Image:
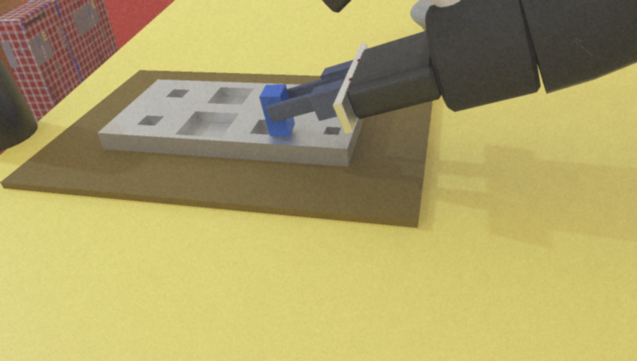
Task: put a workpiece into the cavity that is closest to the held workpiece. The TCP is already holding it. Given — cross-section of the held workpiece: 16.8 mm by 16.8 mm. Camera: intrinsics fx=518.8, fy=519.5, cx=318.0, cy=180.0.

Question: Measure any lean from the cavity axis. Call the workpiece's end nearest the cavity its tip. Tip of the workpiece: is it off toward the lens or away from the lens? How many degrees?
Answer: Away from the lens, 5.0°
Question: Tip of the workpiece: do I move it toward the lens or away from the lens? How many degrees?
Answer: Toward the lens, 5.0°
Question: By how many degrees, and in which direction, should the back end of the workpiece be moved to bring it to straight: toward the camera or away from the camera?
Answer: 5.0°, away from the camera
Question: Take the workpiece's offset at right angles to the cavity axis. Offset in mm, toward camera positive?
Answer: 12.5 mm
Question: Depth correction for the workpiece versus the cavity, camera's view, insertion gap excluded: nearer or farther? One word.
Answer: farther
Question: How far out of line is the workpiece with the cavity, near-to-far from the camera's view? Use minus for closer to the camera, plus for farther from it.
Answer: -12.5 mm
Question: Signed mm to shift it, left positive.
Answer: 11.2 mm
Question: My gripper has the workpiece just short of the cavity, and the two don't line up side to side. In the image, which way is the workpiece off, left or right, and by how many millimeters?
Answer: Right, 11.2 mm
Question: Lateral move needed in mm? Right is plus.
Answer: -11.2 mm
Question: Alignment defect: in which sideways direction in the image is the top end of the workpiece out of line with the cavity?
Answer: Left
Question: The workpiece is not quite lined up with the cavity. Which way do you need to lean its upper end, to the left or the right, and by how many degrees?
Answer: To the right, 6.2°
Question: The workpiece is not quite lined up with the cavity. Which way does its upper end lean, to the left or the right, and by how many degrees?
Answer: To the left, 6.2°
